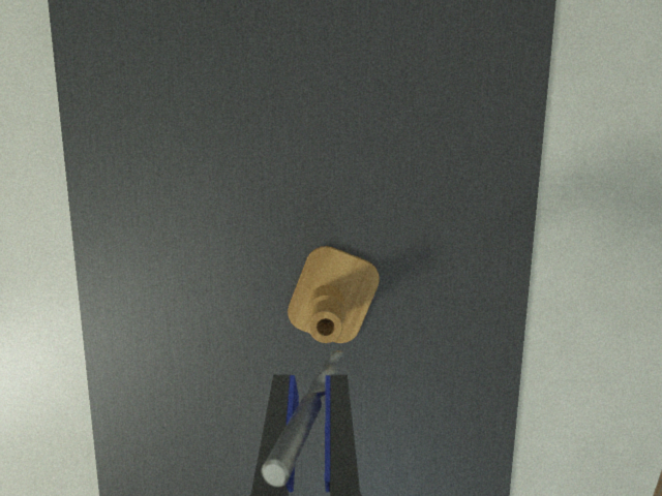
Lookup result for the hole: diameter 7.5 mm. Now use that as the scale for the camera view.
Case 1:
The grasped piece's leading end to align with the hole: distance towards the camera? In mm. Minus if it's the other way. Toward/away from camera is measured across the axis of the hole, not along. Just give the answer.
2
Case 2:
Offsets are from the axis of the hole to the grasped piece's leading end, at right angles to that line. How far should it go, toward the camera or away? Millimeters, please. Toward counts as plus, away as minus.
+2 mm
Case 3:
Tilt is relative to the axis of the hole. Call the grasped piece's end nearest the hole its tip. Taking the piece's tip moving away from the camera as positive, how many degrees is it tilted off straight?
2.8°
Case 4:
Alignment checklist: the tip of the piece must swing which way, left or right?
left
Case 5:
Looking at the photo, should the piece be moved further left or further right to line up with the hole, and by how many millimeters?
Further left, 4 mm
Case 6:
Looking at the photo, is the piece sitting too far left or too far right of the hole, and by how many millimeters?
Too far right, 4 mm
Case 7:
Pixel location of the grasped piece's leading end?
[337, 353]
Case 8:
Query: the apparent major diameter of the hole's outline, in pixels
18 px
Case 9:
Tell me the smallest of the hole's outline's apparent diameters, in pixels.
17 px
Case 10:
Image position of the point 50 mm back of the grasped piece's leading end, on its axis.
[290, 443]
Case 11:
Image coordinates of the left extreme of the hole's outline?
[316, 327]
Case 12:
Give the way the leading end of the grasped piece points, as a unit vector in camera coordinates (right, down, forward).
[0.22, -0.10, 0.97]
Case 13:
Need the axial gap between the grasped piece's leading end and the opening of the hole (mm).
21 mm
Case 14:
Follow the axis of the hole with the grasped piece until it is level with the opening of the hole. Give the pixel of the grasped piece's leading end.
[336, 331]
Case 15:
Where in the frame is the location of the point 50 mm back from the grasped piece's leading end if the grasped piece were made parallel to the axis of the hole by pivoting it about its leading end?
[341, 457]
